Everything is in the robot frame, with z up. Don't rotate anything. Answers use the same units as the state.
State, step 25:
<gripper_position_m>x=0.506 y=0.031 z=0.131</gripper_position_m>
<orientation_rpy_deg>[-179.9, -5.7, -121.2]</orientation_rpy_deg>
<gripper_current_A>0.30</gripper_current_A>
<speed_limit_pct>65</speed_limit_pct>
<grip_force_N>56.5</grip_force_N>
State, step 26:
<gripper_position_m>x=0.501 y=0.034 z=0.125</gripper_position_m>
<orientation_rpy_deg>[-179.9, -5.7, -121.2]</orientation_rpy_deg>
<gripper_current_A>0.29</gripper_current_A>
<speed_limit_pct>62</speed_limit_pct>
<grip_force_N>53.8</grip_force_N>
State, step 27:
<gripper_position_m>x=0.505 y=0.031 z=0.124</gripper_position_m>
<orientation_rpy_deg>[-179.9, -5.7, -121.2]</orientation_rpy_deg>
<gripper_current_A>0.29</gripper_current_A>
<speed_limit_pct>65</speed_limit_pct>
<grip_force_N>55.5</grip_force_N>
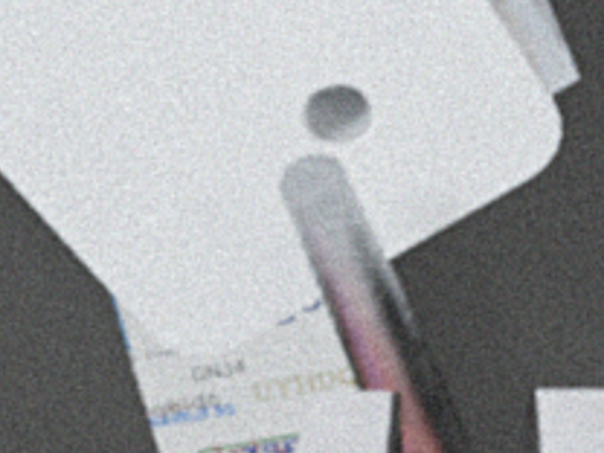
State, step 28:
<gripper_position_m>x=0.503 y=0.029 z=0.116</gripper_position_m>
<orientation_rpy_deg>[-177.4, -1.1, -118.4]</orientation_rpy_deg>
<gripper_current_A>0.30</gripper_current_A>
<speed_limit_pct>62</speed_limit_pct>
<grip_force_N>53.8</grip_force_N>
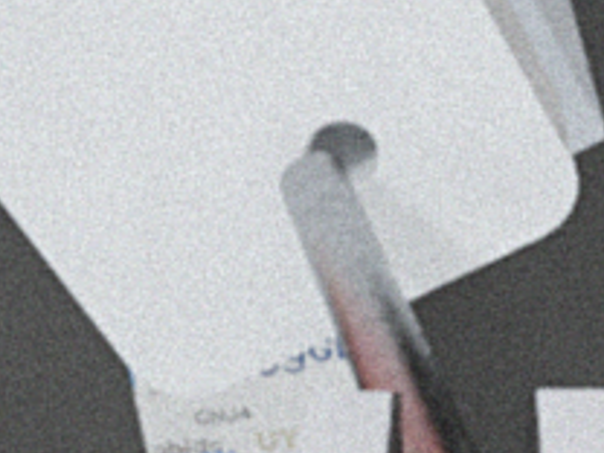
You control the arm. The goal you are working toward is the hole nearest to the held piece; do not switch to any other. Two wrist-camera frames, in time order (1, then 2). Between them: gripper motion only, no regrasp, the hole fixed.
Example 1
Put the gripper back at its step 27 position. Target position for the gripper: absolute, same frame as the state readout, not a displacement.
x=0.505 y=0.031 z=0.124
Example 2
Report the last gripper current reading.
0.30 A
